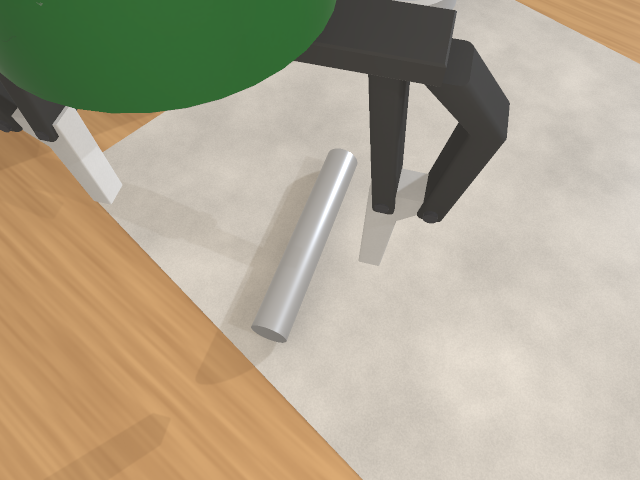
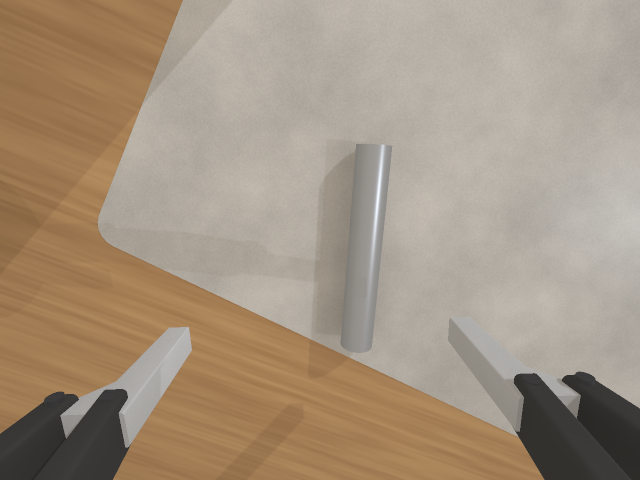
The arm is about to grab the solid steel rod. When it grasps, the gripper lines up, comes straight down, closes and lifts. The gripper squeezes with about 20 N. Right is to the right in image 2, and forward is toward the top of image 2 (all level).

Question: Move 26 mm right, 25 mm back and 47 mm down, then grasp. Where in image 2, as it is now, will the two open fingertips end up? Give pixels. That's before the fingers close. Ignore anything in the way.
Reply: (269, 335) and (457, 328)

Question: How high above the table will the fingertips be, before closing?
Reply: 5 mm

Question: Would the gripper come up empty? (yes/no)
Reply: no

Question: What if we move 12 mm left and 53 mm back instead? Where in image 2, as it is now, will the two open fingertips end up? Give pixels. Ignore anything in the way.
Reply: (173, 447) and (411, 437)

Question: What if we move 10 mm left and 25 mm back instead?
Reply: (171, 393) and (419, 383)

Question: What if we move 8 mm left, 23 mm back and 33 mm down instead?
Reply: (201, 346) and (405, 338)

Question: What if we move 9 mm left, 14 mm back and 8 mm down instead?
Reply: (179, 358) and (419, 349)
